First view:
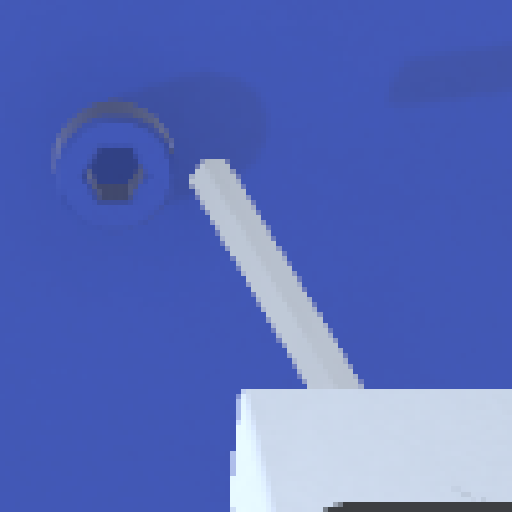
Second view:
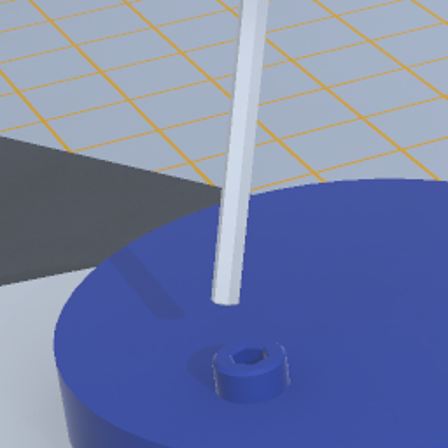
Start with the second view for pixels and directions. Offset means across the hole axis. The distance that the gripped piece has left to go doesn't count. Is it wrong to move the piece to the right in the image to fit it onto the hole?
No
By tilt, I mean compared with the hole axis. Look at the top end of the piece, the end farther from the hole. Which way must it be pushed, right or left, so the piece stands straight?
Left
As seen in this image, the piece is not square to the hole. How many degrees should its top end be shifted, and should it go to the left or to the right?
13 degrees, to the left
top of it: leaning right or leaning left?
right
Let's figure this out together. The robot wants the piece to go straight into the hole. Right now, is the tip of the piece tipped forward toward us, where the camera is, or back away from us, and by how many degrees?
Forward toward us, 17 degrees.
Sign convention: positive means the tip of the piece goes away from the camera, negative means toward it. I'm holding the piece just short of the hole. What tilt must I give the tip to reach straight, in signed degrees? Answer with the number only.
17
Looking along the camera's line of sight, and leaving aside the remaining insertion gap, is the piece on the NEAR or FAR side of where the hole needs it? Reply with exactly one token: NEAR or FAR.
FAR
